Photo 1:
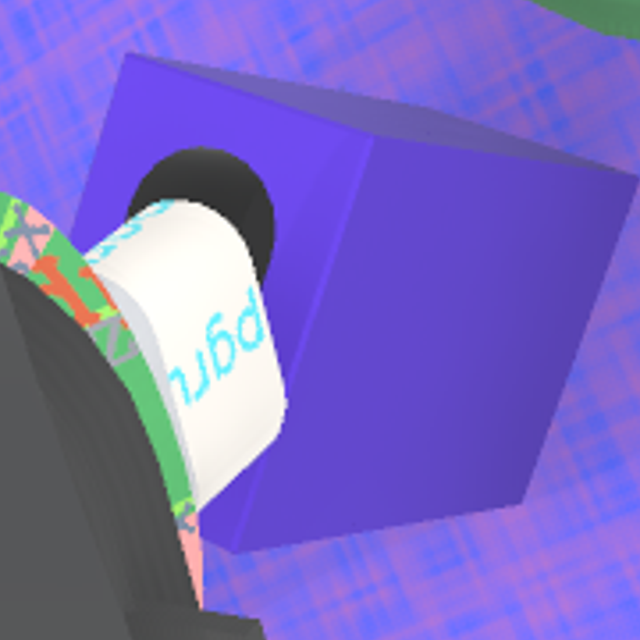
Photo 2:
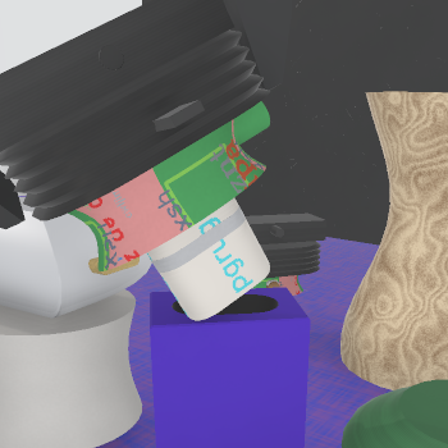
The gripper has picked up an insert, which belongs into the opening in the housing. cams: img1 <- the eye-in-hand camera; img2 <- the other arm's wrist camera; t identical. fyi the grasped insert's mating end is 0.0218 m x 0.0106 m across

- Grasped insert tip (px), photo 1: [213, 322]
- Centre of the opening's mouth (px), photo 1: [177, 298]
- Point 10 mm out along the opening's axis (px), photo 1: [111, 297]
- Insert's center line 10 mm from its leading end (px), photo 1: [139, 385]
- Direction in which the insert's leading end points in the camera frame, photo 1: [0.64, -0.47, 0.61]
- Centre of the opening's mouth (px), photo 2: [226, 304]
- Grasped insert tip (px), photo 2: [230, 292]
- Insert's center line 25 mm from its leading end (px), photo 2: [172, 192]
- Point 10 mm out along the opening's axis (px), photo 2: [225, 262]
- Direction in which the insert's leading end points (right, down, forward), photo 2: [0.42, 0.79, 0.44]
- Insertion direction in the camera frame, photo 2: [-0.04, 0.94, 0.33]
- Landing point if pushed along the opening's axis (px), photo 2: [230, 313]
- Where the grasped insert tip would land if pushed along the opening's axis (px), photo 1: [244, 322]

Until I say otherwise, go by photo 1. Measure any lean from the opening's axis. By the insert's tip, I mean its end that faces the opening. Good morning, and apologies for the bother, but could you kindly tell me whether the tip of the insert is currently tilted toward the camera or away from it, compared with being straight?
Toward

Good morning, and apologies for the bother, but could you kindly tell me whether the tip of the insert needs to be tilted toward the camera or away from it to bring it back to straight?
Away

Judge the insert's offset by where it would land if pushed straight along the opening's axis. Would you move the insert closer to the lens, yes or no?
No

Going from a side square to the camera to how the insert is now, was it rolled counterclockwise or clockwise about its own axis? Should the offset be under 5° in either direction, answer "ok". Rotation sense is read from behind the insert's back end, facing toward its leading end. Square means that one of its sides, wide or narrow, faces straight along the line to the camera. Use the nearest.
Clockwise

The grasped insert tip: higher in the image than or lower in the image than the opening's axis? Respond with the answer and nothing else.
Lower

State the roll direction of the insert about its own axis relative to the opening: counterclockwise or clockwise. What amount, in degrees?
19° counterclockwise

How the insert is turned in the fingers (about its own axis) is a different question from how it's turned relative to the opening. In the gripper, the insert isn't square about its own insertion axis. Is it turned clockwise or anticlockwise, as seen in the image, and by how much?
anticlockwise, 22°

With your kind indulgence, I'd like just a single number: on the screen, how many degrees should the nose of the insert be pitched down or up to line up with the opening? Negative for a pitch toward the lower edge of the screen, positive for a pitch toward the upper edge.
-28°

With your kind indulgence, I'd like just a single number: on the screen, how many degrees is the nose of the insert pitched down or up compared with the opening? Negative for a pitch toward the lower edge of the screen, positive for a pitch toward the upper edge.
+28°
